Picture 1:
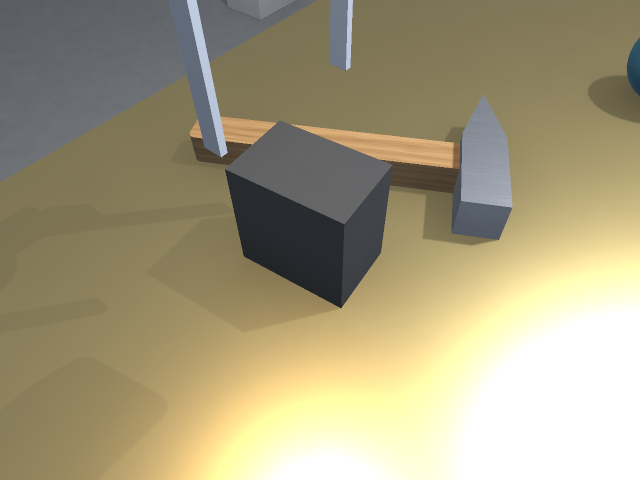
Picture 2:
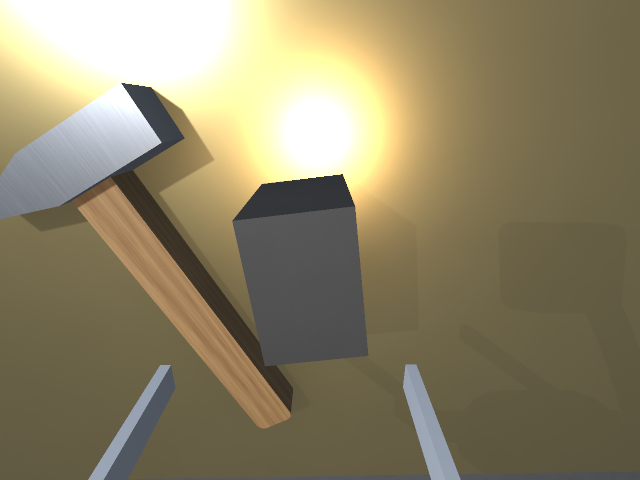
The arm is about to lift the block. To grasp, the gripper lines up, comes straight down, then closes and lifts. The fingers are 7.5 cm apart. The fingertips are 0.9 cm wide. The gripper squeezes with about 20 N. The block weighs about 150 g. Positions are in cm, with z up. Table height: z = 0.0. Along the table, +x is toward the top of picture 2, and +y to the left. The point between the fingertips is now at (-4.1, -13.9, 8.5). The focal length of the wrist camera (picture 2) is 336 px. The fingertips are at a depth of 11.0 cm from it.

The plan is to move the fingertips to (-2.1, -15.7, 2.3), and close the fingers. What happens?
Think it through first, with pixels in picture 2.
Open fingertips: (256, 247) and (413, 246)
Their height above the table: 2.3 cm
Way in: clear.
The fingers overlap it by 4.0 cm from their tips.
Width at the pads: 4.1 cm
Once gripped, the pads press on it head-on.
Weight: about 150 g
Center of mass: (308, 259), 0.3 cm horizontally from the middle of where it's gripped
The pads can hold that.
Answer: It's held firmly, and lifts cleanly.
